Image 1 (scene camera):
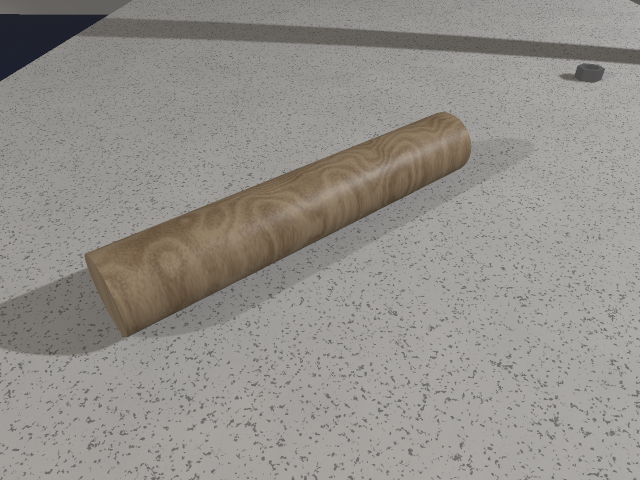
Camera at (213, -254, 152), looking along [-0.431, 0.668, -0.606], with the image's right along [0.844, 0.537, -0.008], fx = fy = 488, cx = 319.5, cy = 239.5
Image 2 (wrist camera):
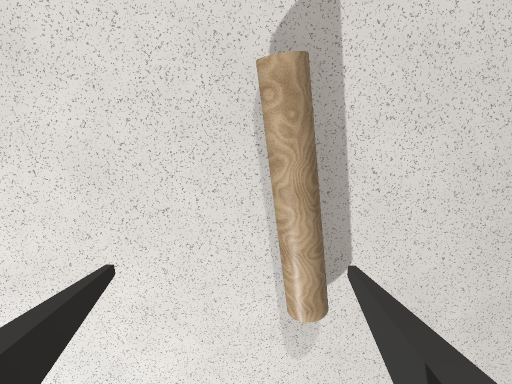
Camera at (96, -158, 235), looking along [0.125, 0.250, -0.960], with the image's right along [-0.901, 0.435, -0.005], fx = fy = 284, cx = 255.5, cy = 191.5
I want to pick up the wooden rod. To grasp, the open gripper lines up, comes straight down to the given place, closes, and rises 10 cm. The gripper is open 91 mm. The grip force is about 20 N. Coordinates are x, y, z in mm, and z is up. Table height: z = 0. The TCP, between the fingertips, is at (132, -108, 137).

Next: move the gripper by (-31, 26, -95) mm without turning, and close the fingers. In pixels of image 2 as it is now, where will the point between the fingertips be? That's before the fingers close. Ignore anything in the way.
(298, 210)

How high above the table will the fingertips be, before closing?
43 mm

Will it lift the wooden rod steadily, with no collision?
No.
